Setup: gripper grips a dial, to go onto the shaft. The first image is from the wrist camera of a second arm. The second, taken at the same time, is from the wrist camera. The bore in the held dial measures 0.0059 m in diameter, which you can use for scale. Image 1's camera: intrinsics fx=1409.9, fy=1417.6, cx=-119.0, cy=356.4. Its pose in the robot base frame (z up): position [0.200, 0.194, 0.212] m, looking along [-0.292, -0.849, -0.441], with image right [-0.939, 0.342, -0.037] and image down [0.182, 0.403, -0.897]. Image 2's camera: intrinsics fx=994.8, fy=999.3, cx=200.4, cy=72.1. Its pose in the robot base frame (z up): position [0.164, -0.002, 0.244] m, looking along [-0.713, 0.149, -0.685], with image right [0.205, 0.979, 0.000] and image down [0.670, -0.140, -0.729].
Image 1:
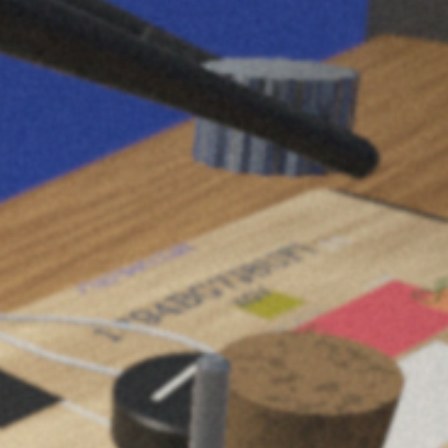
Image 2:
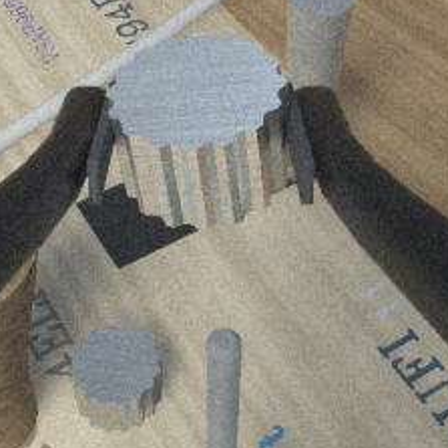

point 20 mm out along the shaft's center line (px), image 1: [222, 242]
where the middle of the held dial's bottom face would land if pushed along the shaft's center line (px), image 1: [253, 345]
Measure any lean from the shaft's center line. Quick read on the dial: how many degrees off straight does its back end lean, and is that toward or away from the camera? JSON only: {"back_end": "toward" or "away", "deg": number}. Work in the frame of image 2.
{"back_end": "away", "deg": 4}
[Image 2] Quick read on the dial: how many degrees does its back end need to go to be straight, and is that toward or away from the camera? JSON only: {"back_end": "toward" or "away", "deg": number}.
{"back_end": "toward", "deg": 4}
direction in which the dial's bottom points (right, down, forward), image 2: [0.11, 0.77, 0.62]
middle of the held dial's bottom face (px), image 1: [269, 161]
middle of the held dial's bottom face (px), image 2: [207, 165]
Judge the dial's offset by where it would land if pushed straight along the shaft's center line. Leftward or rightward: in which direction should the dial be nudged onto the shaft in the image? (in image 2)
Rightward
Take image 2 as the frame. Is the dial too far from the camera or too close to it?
Too far from the camera, by 8 mm.
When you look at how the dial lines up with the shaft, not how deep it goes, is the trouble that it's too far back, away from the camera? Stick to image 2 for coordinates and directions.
Yes
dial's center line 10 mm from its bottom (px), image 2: [198, 111]
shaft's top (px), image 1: [213, 357]
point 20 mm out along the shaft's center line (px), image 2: [226, 262]
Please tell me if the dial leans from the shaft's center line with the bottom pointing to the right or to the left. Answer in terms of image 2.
right
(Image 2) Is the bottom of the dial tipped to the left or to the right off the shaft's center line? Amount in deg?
right, 6°
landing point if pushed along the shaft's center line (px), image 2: [206, 297]
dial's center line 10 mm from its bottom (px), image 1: [276, 96]
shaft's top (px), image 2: [224, 339]
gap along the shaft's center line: 32 mm
